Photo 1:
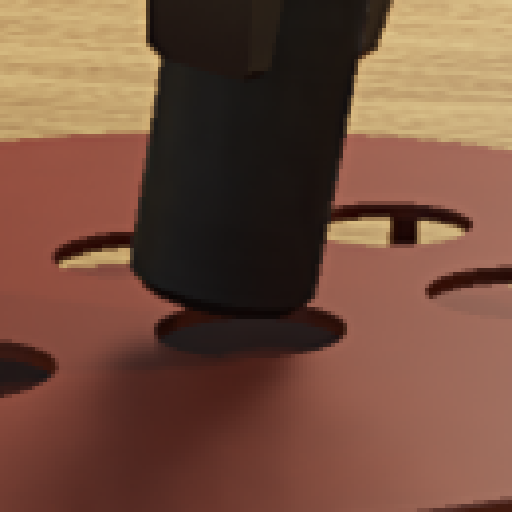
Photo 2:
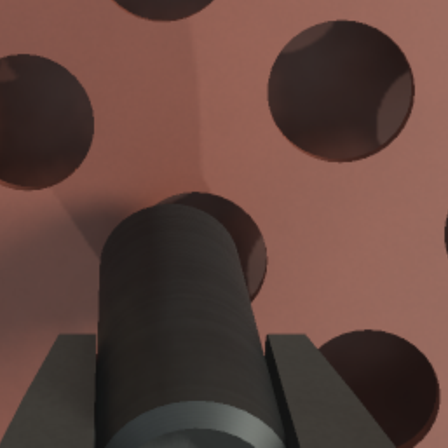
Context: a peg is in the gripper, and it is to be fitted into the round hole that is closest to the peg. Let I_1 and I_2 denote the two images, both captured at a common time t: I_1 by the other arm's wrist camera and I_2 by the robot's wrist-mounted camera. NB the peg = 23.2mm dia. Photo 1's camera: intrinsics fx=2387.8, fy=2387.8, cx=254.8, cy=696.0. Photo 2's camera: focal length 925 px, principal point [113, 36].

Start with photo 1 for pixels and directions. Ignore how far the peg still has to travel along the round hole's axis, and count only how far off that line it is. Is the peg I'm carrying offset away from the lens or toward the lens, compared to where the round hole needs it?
It's offset toward the lens.
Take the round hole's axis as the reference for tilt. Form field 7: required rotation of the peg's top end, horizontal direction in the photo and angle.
Left, 10°
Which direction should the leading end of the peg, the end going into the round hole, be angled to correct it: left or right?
right
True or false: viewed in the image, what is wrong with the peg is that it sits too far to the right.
False
